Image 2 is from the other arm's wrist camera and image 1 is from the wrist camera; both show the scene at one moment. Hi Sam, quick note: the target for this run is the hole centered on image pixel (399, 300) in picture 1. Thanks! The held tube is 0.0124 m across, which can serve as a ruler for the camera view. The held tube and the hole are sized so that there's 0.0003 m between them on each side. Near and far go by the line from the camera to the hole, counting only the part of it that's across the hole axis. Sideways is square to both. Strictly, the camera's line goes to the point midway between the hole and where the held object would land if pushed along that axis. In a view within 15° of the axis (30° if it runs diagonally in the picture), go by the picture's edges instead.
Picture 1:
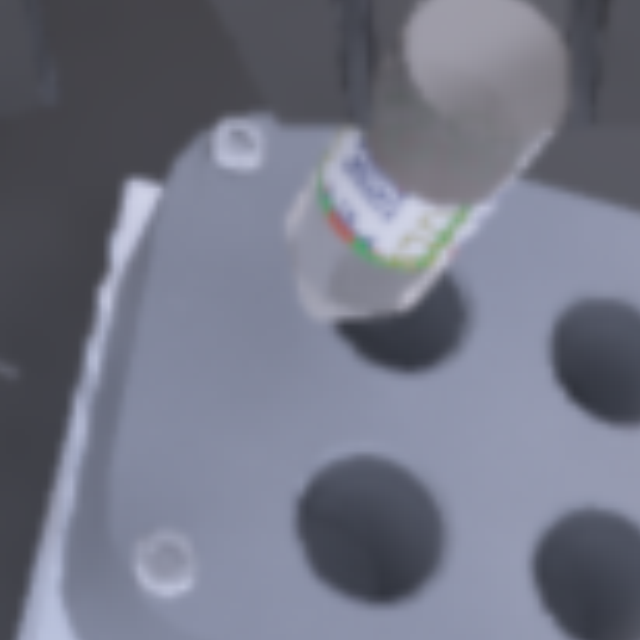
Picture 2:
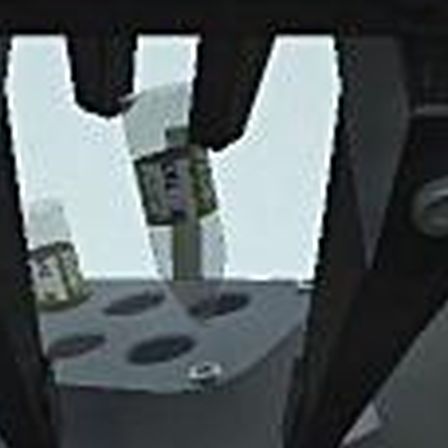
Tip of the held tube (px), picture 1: [319, 303]
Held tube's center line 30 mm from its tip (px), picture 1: [445, 125]
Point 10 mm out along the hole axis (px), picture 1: [439, 250]
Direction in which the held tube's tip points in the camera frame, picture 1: [-0.37, 0.45, 0.82]
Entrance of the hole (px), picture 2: [159, 348]
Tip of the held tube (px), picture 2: [204, 321]
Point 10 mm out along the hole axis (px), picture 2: [147, 296]
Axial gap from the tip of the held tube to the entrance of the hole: 3.6 mm
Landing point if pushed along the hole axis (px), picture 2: [208, 340]
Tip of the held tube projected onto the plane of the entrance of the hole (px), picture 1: [307, 321]
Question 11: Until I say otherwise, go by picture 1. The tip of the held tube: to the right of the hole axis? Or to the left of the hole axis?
Left
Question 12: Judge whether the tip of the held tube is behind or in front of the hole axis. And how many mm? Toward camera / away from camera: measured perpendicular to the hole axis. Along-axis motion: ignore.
In front, 7.3 mm
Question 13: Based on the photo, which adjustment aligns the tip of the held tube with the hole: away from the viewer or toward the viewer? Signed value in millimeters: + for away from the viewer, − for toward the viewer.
+7.3
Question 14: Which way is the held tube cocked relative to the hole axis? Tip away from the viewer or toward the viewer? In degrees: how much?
0 deg
